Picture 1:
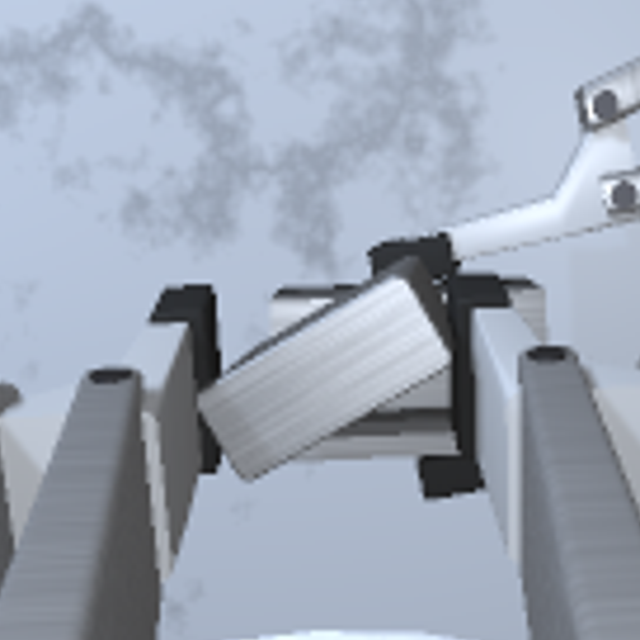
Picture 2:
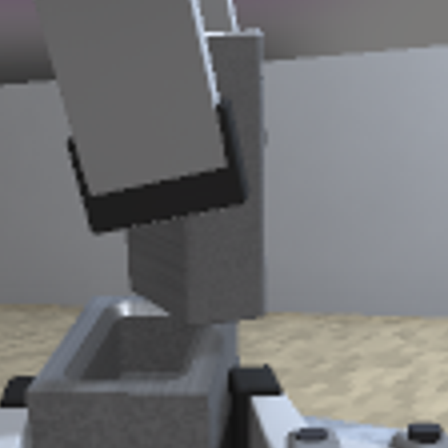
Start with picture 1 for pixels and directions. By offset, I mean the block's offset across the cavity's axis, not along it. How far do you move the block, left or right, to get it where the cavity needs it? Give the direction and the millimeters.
10.1 mm right
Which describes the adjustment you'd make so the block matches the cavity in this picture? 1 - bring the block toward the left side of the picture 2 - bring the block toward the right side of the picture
2
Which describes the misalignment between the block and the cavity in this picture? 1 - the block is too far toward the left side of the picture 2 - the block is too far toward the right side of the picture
1
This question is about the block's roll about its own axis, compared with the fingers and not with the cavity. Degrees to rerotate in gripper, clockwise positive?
+28°
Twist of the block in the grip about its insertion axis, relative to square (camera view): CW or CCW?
CCW
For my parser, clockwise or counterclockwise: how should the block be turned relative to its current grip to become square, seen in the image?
clockwise
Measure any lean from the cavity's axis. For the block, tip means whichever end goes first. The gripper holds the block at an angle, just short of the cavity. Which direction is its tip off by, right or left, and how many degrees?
Right, 5 degrees
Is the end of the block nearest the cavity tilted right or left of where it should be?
right
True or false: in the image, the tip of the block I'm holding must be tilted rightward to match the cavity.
False
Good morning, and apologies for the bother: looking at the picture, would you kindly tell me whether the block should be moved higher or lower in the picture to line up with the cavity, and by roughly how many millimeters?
Lower, by 7.1 mm
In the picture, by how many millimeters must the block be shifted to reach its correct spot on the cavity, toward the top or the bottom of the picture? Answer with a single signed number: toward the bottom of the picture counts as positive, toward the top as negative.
+7.1 mm
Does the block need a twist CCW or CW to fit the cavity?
It needs a 28° twist CW.
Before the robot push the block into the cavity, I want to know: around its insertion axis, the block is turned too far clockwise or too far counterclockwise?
Too far counterclockwise
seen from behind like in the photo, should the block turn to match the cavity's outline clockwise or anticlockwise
clockwise
